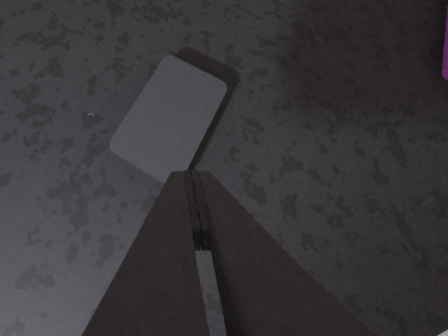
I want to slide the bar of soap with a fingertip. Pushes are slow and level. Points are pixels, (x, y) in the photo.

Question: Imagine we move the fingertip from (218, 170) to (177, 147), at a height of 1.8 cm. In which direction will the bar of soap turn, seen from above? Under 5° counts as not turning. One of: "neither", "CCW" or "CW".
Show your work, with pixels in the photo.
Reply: In the photo, it goes mostly left.
The center of mass is at (170, 120).
The push's line passes below the center of mass.
Pushing left, below the center of mass, turns it clockwise.
Answer: CW
